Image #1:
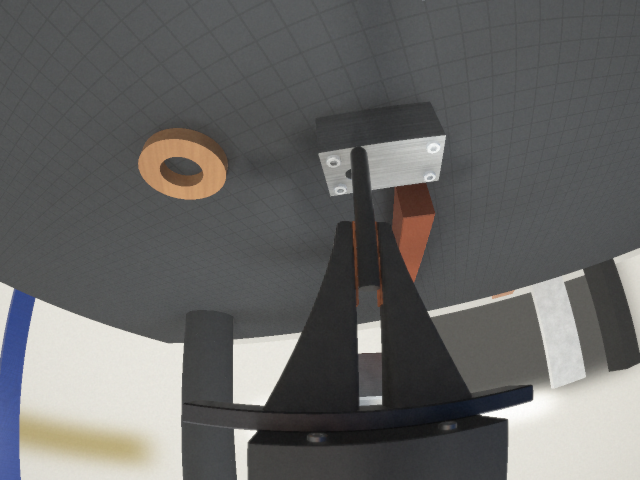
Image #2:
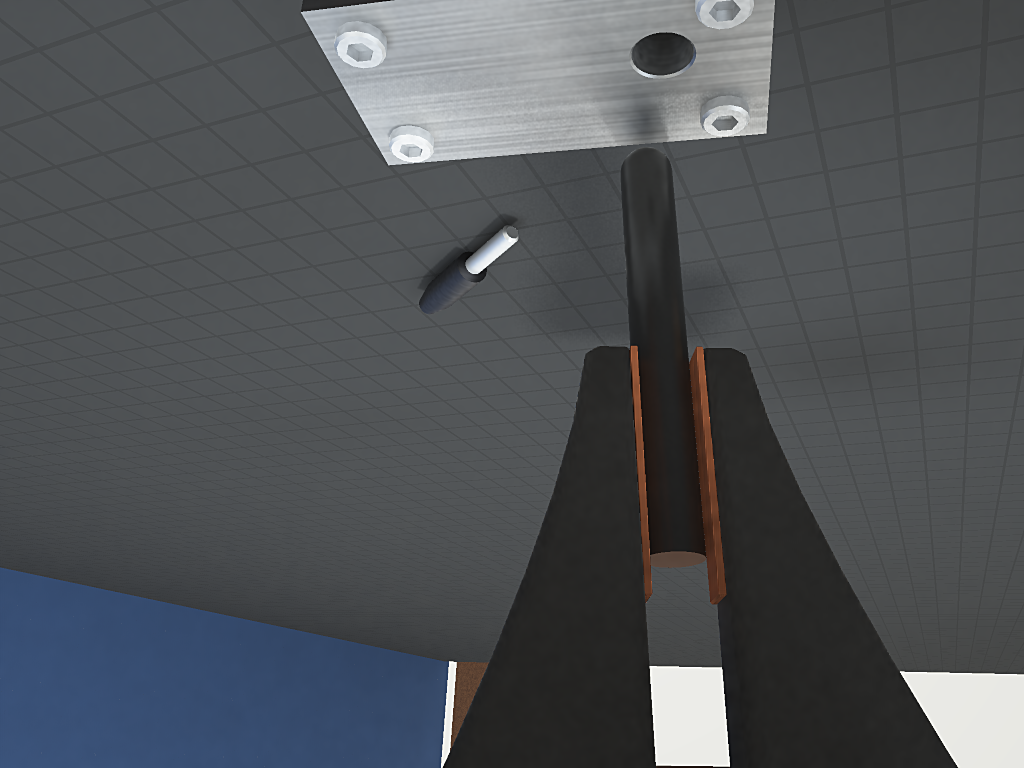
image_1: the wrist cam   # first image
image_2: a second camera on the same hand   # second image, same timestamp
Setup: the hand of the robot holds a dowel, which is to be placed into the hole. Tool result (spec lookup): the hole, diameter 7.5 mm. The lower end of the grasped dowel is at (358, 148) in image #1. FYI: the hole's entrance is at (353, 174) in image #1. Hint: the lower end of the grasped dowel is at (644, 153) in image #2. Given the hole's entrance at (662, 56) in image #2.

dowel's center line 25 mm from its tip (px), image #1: (363, 201)
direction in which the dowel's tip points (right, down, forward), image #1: [0.01, -0.90, 0.43]
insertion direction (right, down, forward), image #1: [-0.04, -0.87, 0.50]
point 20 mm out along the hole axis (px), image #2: (663, 197)
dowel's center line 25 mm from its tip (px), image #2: (656, 309)
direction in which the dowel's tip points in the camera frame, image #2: [0.01, -0.90, 0.43]
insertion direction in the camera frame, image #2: [0.06, -0.93, 0.37]
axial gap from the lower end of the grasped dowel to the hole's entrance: 1.4 mm
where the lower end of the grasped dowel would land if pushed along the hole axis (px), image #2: (644, 145)
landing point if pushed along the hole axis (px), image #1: (357, 146)
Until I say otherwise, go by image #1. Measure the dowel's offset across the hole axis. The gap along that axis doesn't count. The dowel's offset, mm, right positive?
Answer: 3.8 mm
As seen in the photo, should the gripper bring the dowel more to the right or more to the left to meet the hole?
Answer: It should bring it more to the left.
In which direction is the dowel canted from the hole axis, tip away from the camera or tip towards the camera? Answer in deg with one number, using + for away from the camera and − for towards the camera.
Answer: -3
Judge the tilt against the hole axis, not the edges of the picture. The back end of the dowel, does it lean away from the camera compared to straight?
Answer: Yes
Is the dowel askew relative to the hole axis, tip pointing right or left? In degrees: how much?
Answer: 4 deg right
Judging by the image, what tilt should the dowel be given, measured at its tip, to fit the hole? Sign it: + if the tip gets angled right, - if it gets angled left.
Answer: -4°
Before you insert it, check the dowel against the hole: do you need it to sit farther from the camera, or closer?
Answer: Farther
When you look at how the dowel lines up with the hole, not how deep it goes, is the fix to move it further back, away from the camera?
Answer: Yes
